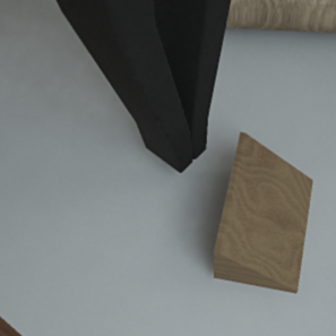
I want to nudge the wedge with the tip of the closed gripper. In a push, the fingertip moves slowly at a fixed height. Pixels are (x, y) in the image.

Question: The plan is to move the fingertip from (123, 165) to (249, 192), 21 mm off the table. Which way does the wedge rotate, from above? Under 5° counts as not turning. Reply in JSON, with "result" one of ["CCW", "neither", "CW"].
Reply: {"result": "CW"}
